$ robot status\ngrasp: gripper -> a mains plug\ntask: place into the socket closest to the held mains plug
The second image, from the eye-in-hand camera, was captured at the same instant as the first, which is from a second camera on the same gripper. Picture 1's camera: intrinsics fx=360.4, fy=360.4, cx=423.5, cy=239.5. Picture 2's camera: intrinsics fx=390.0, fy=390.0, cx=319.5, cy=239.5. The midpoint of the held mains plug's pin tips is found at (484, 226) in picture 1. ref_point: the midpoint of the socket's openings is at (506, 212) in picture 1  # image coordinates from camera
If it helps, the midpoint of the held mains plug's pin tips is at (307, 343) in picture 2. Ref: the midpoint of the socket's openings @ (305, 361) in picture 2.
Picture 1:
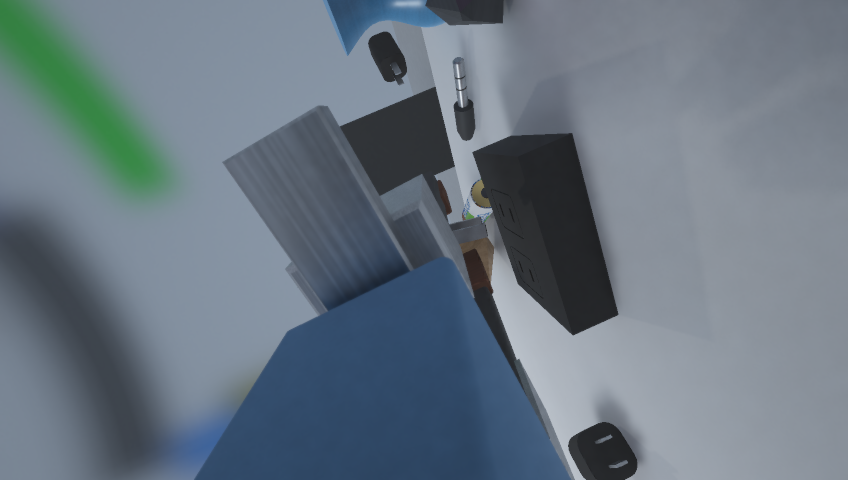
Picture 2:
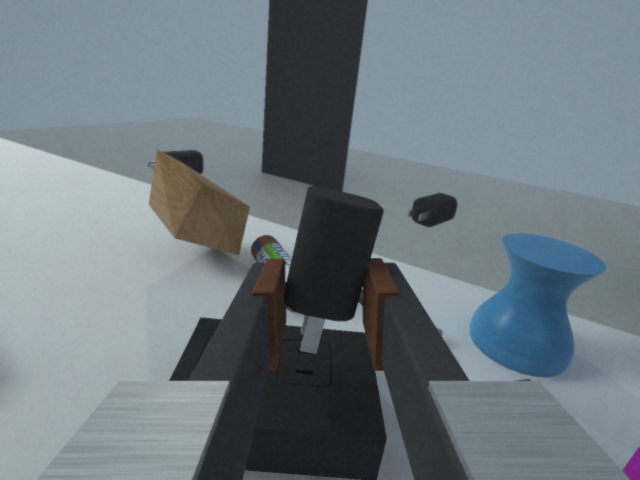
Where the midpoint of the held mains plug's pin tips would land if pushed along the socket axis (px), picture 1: (510, 214)
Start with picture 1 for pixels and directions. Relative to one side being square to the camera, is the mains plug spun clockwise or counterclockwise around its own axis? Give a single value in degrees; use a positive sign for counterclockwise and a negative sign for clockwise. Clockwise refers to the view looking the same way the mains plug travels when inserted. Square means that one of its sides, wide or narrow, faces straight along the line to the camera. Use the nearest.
-17
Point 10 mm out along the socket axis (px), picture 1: (487, 221)
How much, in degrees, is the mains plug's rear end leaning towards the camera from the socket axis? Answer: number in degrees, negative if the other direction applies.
-6
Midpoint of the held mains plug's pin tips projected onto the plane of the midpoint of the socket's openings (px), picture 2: (304, 369)
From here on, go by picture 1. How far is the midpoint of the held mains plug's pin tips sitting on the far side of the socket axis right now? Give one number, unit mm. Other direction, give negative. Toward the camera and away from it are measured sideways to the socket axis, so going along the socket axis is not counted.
-5
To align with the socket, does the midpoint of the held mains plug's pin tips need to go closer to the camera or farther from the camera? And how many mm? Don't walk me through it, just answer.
5 mm farther
